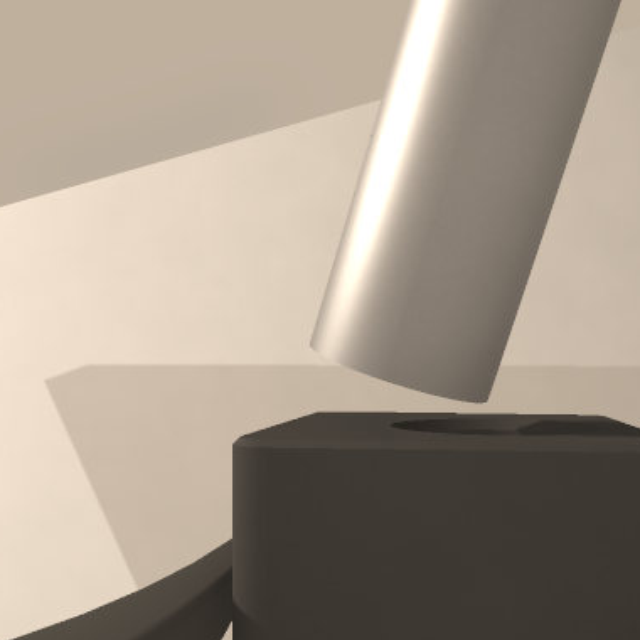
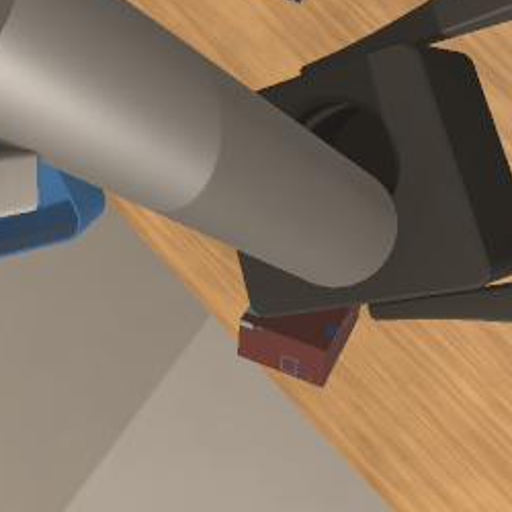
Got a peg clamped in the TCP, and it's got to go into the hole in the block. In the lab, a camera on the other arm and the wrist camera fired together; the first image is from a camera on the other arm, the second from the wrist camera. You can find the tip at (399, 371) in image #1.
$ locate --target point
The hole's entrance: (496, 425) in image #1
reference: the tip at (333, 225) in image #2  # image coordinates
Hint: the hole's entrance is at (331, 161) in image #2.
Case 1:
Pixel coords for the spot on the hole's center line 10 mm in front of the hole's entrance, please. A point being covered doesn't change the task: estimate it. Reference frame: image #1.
(497, 367)
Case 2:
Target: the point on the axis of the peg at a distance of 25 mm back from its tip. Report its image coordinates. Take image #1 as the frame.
(444, 228)
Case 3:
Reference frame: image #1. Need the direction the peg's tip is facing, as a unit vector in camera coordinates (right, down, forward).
[-0.31, 0.94, 0.15]
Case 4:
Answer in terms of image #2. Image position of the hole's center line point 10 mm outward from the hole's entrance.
(313, 162)
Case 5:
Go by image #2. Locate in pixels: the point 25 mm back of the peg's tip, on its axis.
(289, 199)
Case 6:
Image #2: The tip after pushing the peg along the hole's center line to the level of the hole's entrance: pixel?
(349, 222)
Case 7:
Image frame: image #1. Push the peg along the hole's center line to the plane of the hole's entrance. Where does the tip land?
(399, 424)
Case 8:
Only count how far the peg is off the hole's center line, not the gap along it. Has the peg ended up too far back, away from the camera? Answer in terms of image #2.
No
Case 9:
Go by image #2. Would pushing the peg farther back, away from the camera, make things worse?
No
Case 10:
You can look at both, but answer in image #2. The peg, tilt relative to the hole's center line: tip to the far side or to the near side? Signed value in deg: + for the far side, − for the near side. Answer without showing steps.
4
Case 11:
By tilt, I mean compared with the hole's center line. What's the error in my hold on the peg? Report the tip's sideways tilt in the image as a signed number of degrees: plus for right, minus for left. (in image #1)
-17°
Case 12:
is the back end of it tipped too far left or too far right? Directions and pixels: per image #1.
right
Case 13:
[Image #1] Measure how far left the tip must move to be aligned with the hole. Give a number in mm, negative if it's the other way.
-17
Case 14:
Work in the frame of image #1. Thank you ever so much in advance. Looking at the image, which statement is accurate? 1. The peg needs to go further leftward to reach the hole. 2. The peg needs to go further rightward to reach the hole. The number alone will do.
2
